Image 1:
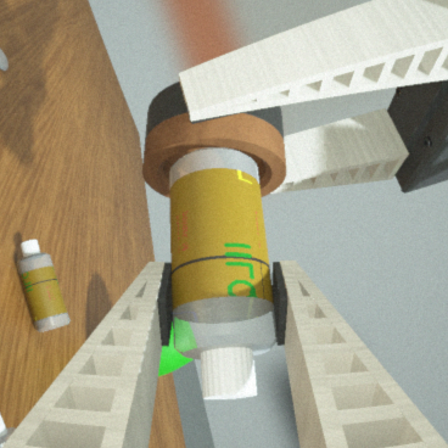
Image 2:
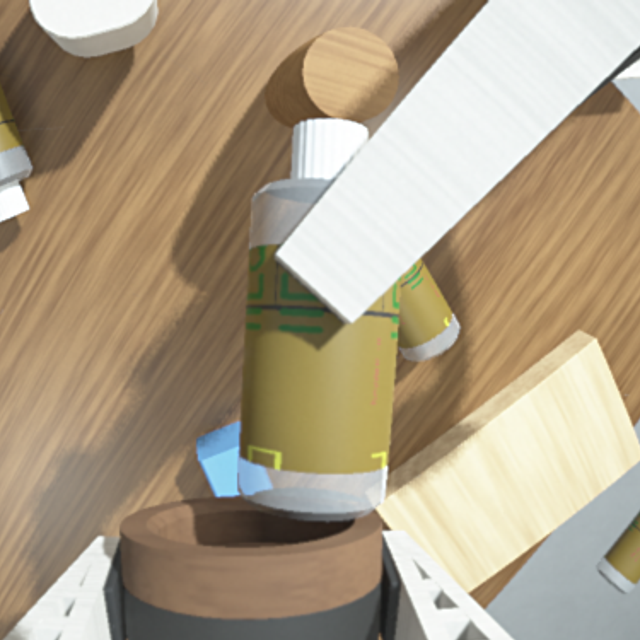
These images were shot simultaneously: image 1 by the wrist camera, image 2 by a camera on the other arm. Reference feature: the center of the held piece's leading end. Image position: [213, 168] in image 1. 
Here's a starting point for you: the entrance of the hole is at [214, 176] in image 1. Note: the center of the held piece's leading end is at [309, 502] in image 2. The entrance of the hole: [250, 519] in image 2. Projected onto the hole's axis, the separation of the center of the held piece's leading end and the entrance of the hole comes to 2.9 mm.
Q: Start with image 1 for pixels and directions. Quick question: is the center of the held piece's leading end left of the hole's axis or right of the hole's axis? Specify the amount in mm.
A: left, 0.4 mm
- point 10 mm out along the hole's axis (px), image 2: [249, 466]
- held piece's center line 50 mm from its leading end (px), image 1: [224, 326]

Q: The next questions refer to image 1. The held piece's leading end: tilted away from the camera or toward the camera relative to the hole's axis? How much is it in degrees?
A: away, 4°

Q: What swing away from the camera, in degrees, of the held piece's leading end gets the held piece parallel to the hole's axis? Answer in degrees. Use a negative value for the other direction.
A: -4
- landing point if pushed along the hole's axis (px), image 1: [213, 160]
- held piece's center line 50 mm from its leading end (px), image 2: [326, 231]
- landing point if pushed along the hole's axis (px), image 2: [310, 518]

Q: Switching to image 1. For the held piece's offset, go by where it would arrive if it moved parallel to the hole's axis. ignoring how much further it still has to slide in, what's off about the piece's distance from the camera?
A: it's too close

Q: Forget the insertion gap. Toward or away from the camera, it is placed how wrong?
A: Too much toward the camera
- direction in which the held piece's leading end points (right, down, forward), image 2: [-0.05, 0.99, 0.12]
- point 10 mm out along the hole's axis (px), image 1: [214, 203]

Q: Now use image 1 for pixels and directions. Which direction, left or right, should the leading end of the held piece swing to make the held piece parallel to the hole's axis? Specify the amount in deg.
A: right, 3°

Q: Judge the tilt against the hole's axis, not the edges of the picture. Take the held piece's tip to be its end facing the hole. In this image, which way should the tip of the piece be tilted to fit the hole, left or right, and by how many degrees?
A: Right, 3 degrees
